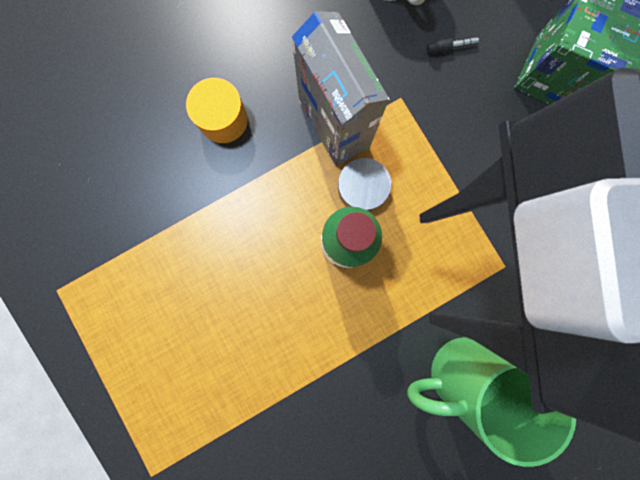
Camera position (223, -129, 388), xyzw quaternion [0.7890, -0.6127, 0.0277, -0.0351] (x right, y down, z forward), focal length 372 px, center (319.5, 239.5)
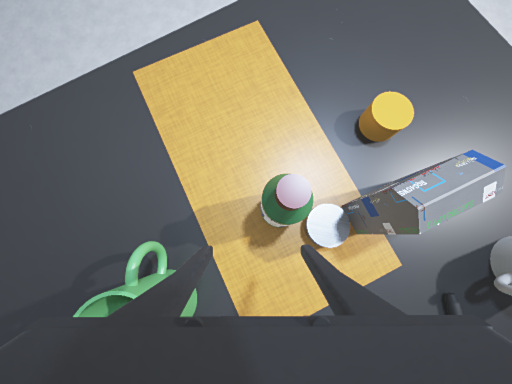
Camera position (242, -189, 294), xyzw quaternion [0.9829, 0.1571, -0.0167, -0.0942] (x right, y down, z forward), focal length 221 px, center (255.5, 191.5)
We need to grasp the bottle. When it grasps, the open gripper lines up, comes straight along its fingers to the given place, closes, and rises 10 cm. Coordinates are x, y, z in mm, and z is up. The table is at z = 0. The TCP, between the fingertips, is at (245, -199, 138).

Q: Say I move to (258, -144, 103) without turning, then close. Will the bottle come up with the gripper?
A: Yes.

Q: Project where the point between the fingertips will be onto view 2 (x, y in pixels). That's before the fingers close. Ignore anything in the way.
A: (290, 191)

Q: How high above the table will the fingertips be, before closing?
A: 103 mm

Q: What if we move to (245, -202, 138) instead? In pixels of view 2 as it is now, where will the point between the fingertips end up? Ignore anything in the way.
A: (255, 254)

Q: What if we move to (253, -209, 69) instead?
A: (260, 257)
